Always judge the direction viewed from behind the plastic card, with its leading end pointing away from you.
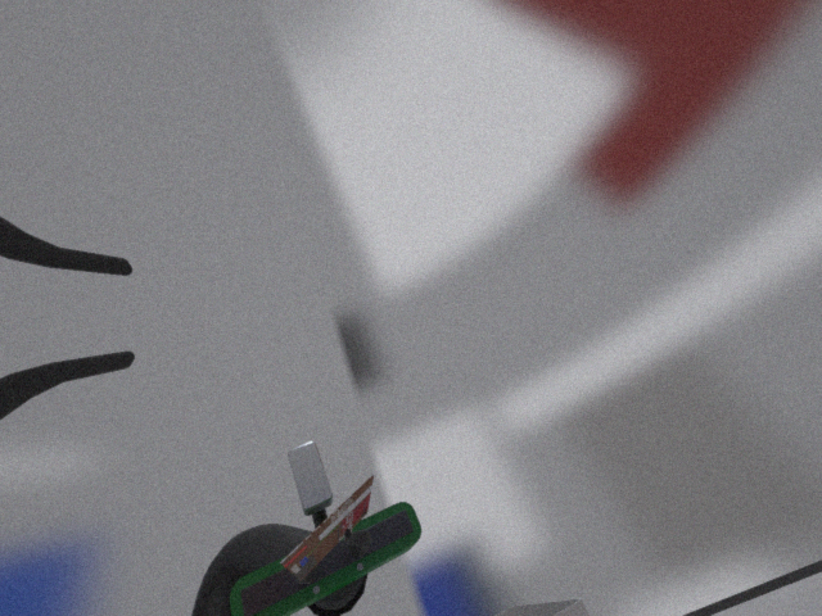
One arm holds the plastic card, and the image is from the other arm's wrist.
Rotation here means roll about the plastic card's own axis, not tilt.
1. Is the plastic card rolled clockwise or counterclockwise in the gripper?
Clockwise
